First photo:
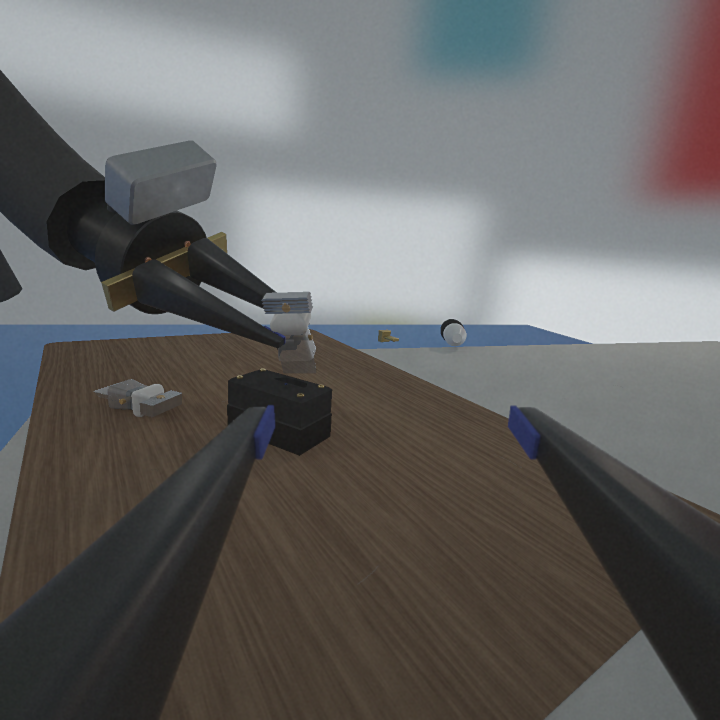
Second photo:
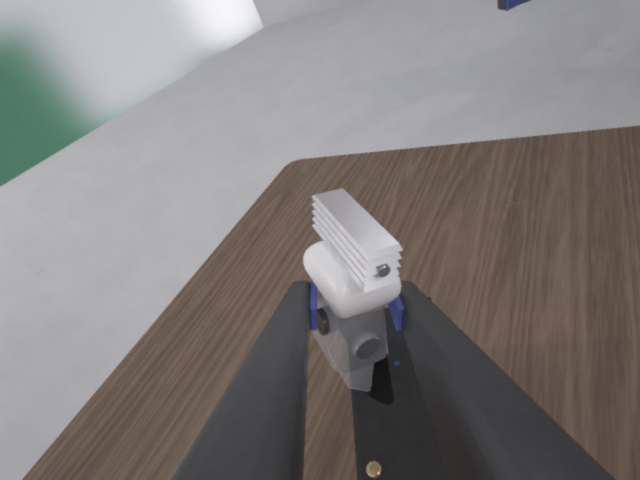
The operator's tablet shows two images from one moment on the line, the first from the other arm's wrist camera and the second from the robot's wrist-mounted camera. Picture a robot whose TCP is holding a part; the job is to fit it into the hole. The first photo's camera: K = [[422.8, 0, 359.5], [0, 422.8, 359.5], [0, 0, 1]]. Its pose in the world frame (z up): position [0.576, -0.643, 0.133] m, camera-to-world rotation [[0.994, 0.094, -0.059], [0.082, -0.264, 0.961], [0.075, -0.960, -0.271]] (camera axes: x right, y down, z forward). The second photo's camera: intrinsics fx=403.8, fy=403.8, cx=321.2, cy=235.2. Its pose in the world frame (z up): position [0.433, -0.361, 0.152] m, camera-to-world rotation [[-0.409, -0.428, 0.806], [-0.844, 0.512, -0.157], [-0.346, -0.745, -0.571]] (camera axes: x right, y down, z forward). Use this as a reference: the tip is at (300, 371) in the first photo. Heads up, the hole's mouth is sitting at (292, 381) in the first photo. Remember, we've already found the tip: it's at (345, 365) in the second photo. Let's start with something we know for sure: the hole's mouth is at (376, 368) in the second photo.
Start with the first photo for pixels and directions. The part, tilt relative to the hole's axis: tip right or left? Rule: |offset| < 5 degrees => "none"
right
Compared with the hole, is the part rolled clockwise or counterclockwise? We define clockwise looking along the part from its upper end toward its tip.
counterclockwise
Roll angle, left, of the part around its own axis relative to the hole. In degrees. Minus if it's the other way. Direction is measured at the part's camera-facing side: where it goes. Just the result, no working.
-25
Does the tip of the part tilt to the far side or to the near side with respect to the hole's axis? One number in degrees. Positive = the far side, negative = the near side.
+17
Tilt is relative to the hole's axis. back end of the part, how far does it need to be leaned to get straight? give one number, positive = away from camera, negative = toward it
+17°
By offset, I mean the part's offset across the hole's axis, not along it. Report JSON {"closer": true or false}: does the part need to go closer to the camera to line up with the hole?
{"closer": true}
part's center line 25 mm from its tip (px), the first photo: (294, 340)
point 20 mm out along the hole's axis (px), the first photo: (293, 353)
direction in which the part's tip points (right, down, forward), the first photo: [0.08, 0.83, 0.56]
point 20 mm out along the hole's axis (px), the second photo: (358, 331)
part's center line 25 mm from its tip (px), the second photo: (347, 312)
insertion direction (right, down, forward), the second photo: [0.35, 0.74, 0.57]
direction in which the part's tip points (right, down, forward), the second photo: [0.00, 0.81, 0.58]
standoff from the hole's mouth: 0.0054 m
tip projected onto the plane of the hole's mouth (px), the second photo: (350, 374)
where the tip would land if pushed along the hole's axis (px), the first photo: (300, 378)
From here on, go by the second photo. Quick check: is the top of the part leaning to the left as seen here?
No.
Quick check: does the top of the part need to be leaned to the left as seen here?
Yes.
